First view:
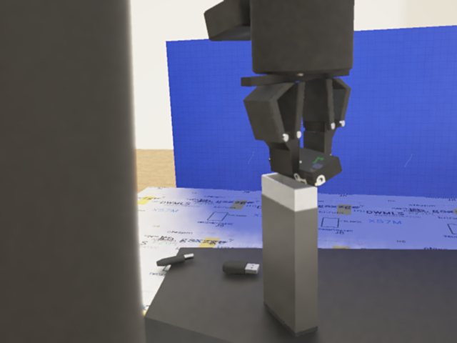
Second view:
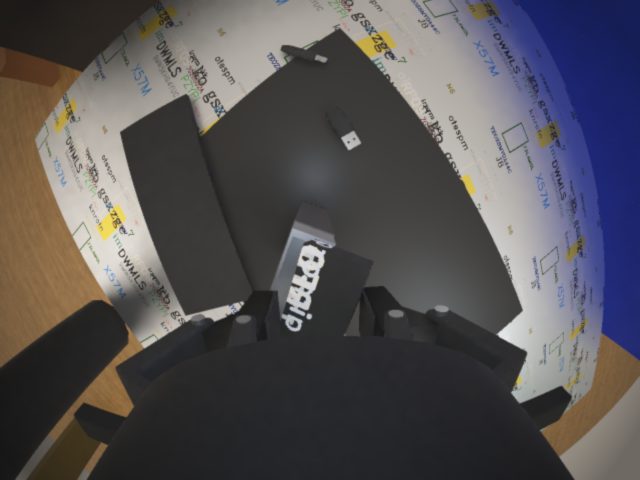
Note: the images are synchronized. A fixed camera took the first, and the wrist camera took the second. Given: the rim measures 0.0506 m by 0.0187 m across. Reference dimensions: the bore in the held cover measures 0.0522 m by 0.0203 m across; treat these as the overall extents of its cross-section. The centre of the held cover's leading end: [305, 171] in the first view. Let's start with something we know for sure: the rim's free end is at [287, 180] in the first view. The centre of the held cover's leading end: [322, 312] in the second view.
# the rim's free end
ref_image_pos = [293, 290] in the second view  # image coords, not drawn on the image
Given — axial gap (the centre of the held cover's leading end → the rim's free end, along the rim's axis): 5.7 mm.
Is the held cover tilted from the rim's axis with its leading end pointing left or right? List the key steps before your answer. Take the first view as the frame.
Leading end at [305, 171]
10 mm back along its center line: [302, 160]
If it were straight, that would be at [305, 158]
The difference has a component of 3.6 px left
At about 1.33 px/mm, that's 3.6 / 1.33 = 2.7 mm
Its rear end leans asin(2.7 / 10) = 16° that way, so its leading end points right
Answer: right

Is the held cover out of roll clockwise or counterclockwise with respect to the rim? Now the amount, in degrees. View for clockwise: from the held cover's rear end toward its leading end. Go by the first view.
counterclockwise, 4 degrees

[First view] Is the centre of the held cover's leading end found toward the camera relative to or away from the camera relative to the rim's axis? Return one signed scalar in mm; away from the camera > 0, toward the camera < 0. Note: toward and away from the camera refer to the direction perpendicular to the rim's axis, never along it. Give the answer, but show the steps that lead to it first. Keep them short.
The first view: leading end at [305, 171], rim at [287, 180]
The second view: leading end at [322, 312], rim at [293, 290]
Let g be the gap along the axis, d the offset away from the first view's camera, and s the offset to the right in the first view
s ≈ 13.5 mm
In the first view it looks 6.7 mm out along the axis: 0.96 g + 0.27 d - 0.01 s = 6.7
In the second view it looks 7.2 mm out along the axis: 0.41 g - 0.68 d + 0.61 s = 7.2
Solving: g = 5.7 mm, d = 5.0 mm
Answer: 5.0

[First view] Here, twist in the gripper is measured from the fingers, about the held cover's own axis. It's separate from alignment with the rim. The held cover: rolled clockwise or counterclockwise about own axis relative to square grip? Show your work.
Across its leading end, its midline runs from [292, 179] to [318, 164]
Square in the fingers, that would run from [296, 180] to [313, 163]
So it's rolled about 20° clockwise
Answer: clockwise

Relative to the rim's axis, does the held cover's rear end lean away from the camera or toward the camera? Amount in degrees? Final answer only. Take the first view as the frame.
toward, 12 degrees

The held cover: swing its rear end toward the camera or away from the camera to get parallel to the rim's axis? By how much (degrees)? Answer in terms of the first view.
away, 12 degrees

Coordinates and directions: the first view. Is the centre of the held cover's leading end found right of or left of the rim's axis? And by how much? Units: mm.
right, 13.5 mm

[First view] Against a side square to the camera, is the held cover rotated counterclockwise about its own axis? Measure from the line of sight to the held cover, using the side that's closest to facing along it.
yes
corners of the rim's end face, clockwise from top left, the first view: [261, 175], [281, 171], [317, 186], [294, 190]
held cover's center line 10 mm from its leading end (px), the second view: [314, 321]
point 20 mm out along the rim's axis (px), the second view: [289, 312]
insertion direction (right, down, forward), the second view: [0.00, -0.24, 0.97]
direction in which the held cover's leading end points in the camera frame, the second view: [0.32, -0.14, 0.94]
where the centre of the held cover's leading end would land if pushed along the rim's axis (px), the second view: [321, 306]
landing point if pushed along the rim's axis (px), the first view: [305, 178]
